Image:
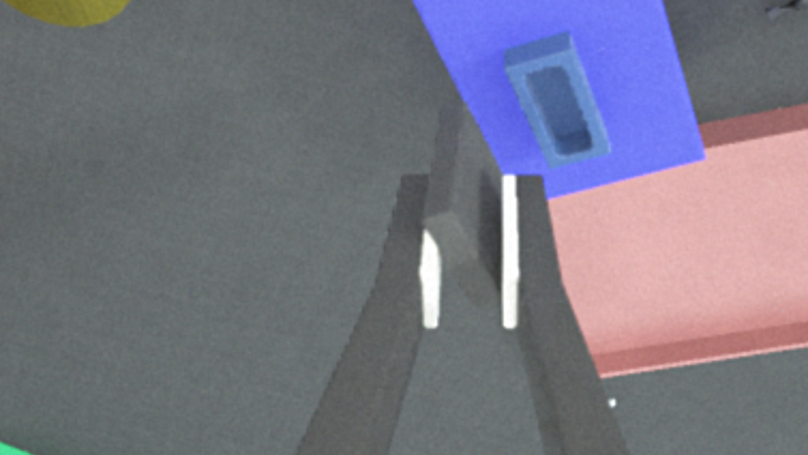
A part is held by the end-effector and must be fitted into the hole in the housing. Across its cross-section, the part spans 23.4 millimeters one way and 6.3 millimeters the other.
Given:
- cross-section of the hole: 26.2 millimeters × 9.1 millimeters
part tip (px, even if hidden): (474, 143)
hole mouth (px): (560, 114)
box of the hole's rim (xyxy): [521, 64, 595, 159]
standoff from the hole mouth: 4 mm
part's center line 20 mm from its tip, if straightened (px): (472, 214)
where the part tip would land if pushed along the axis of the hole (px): (474, 132)

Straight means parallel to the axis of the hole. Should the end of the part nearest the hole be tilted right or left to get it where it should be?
left

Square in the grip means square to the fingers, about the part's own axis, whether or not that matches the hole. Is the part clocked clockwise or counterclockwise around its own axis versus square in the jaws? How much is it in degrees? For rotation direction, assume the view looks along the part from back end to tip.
23° counterclockwise

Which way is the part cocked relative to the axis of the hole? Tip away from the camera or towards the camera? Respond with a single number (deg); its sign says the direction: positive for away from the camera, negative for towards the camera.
7

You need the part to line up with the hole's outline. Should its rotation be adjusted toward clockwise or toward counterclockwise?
It should be adjusted toward clockwise.

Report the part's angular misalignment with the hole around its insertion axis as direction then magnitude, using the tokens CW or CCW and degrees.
CCW 3

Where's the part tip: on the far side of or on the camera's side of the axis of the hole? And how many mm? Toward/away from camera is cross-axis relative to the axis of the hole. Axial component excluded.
4 mm to the far side

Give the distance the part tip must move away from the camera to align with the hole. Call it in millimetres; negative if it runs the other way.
-4
